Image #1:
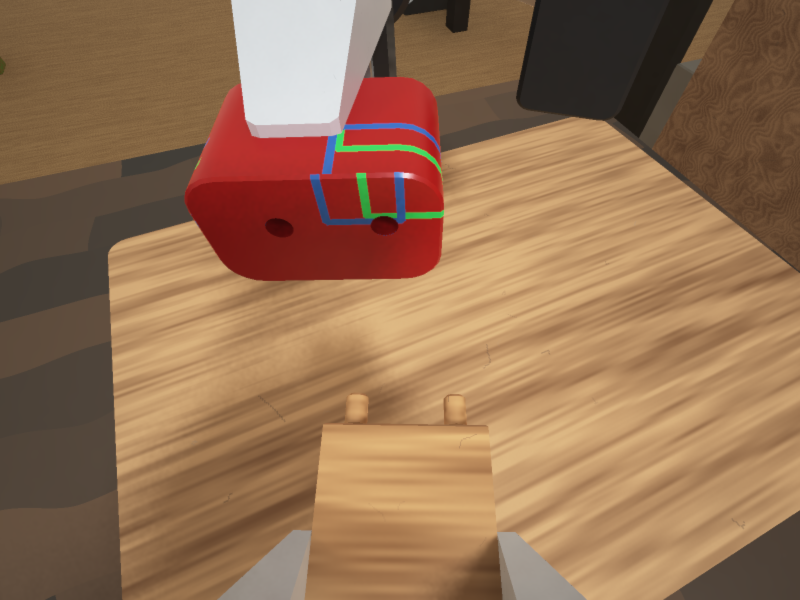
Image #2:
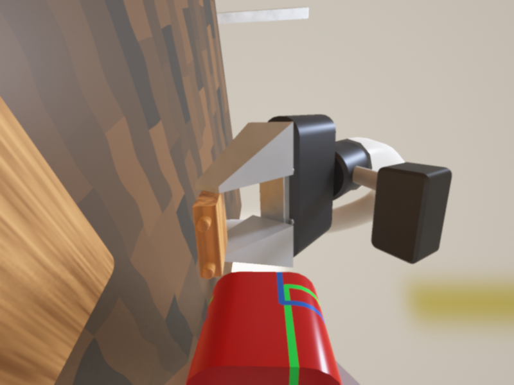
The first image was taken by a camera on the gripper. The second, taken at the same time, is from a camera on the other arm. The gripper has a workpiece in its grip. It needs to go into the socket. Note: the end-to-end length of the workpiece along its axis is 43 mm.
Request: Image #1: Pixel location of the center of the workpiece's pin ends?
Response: (406, 395)

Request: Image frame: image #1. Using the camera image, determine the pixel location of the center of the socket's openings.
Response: (331, 227)

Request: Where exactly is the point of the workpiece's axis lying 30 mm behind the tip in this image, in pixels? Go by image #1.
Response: (404, 561)

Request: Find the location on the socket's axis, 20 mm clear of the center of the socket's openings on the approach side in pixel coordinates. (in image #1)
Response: (319, 315)

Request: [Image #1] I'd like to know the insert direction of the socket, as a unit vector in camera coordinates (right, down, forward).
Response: [0.00, -0.84, 0.55]

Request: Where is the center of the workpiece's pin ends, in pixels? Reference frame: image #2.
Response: (205, 251)

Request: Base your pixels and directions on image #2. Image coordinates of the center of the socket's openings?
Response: (273, 331)

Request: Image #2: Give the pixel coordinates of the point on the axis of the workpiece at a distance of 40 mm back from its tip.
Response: (216, 215)

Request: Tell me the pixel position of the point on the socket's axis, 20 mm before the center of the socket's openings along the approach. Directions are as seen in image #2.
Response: (272, 290)

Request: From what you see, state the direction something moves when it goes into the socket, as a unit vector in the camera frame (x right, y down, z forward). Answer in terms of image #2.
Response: [-0.02, 0.29, -0.96]

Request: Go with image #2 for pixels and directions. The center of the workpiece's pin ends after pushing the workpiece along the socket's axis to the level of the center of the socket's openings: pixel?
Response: (187, 292)

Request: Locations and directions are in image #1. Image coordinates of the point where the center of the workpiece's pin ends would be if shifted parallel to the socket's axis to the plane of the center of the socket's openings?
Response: (406, 299)

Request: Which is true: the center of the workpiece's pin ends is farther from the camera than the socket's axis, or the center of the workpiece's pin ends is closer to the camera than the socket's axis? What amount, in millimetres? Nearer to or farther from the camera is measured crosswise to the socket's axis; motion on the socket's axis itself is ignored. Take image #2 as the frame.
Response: Closer, 9.0 mm

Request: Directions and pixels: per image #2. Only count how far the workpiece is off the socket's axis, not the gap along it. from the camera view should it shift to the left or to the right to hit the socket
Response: to the right

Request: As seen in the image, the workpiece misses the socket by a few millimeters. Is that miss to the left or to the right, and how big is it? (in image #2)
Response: To the left, 27.7 mm

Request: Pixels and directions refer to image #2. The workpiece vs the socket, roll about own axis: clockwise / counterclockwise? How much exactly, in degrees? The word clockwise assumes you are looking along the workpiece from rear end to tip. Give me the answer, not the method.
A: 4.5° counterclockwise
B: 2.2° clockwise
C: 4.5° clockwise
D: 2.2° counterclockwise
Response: B

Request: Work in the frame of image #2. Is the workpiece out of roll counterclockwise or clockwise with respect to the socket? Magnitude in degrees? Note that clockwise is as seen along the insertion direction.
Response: Clockwise, 2.2°

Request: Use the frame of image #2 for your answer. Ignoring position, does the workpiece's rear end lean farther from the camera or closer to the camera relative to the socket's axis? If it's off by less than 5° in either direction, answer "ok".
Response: ok

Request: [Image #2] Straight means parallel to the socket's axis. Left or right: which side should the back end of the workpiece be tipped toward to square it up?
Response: Right

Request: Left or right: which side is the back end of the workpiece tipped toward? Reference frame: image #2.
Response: Left

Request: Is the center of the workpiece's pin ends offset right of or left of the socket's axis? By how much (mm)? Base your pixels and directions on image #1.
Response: Right, 17.0 mm
